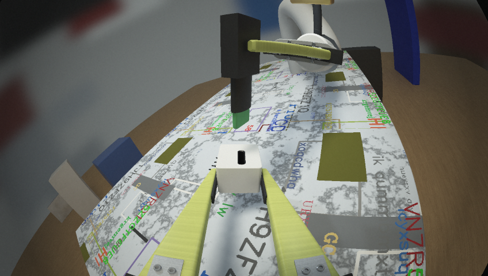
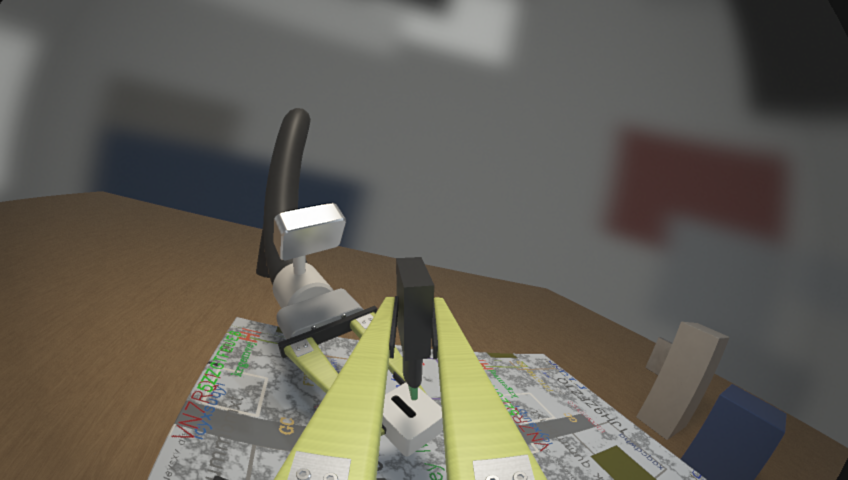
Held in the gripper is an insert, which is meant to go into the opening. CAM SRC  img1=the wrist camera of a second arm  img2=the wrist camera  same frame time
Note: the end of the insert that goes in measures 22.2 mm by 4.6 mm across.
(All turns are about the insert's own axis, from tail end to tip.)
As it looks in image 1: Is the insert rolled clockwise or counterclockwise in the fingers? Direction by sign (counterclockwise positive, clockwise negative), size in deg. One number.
10
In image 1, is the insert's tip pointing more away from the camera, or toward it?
Away
